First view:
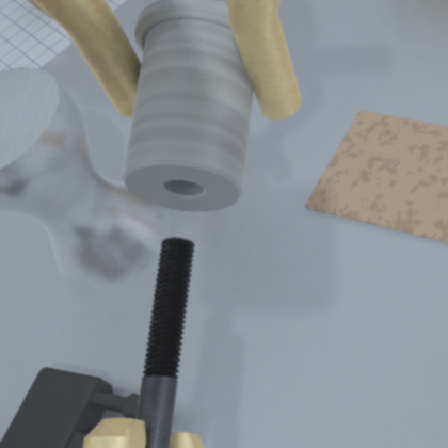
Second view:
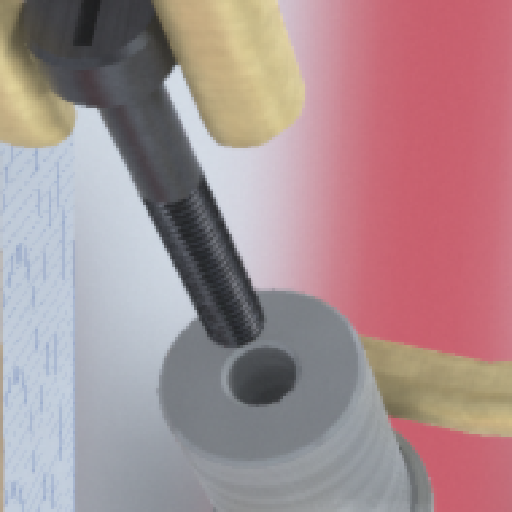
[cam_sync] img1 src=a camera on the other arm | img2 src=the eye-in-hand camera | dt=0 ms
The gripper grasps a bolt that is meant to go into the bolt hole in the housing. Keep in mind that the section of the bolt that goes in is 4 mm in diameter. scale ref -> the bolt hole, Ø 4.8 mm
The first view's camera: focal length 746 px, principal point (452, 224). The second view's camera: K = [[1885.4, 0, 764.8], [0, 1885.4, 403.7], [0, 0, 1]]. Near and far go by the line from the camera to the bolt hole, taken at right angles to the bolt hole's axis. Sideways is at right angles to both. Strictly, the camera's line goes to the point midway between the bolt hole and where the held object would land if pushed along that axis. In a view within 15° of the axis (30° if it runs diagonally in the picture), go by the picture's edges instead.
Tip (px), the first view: (178, 242)
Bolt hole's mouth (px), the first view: (183, 190)
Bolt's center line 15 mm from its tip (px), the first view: (162, 364)
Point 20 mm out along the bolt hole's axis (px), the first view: (162, 346)
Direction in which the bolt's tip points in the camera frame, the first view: [-0.02, -0.92, 0.39]
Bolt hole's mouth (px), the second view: (261, 373)
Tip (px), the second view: (236, 324)
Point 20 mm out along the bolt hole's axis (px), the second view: (186, 210)
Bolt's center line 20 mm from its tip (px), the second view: (152, 142)
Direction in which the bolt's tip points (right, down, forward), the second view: [-0.01, 0.48, 0.88]
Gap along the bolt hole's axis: 7 mm
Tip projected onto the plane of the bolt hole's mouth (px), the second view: (260, 376)
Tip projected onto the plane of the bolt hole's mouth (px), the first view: (185, 189)

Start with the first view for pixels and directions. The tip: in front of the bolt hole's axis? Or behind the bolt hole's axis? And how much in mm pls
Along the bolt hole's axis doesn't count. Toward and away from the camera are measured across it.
0 mm

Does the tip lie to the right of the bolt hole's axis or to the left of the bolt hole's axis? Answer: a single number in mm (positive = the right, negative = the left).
0

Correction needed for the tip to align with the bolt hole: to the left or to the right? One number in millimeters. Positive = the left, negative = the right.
0
